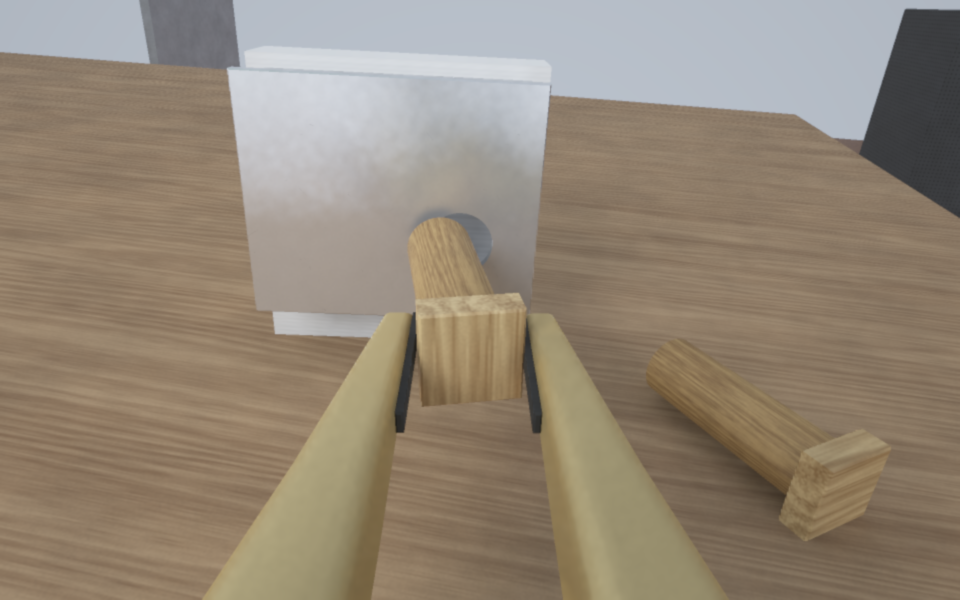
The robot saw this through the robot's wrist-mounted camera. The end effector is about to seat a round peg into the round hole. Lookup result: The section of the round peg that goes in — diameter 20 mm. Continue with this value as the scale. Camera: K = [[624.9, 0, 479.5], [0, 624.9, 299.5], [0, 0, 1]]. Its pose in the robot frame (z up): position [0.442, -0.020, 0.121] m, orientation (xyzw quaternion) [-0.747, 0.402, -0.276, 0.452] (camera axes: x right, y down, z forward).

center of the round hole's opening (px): (460, 244)
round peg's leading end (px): (439, 247)
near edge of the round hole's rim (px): (462, 213)
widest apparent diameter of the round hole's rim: 65 px
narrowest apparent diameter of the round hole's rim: 60 px
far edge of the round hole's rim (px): (457, 273)
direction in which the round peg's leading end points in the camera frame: [-0.17, -0.44, 0.88]
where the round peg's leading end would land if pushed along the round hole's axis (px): (440, 242)
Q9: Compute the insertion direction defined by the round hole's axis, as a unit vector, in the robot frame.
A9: [0.84, 0.54, 0.00]
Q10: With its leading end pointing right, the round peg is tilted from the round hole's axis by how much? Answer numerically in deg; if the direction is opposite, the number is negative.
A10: -9
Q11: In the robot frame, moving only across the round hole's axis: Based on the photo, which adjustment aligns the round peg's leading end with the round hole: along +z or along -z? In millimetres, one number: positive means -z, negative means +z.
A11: 0
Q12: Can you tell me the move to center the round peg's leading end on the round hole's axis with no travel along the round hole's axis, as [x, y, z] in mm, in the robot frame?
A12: [3.4, -5.4, -0.2]
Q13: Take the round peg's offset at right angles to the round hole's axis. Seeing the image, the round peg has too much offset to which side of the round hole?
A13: The left
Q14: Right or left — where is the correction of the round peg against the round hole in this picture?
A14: Right
